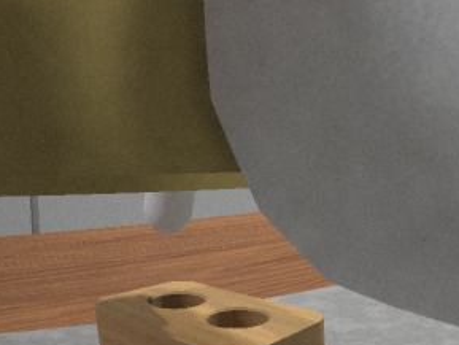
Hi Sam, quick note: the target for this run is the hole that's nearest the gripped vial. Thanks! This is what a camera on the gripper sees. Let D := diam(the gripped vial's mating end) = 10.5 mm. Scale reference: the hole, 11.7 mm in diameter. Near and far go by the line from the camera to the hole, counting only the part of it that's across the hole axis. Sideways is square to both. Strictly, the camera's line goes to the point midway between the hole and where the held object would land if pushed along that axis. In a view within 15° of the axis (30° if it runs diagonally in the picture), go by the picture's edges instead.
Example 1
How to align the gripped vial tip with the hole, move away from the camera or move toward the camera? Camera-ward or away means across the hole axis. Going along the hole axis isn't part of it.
toward

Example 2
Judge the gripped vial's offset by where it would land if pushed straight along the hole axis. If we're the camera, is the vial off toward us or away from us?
away from us

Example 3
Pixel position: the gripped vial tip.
(164,232)

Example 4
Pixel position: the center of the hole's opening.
(177,299)

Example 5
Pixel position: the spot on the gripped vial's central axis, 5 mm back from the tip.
(167,209)

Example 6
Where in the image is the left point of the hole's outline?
(149,300)

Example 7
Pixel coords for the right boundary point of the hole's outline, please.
(205,298)
